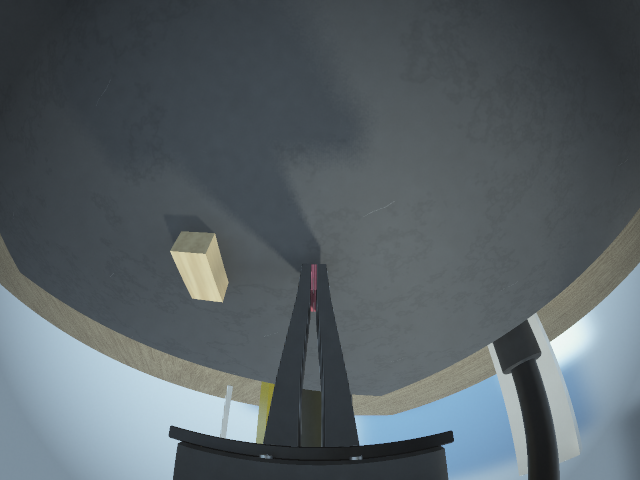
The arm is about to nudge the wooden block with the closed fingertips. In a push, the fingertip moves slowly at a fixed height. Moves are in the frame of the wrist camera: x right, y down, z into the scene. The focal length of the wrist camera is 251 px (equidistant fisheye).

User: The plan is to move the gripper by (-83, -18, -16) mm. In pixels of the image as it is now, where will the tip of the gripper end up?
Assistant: (178, 246)

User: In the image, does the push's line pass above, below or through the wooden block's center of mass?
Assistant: Above it

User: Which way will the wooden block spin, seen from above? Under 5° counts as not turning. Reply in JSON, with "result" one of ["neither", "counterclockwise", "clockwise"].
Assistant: {"result": "counterclockwise"}
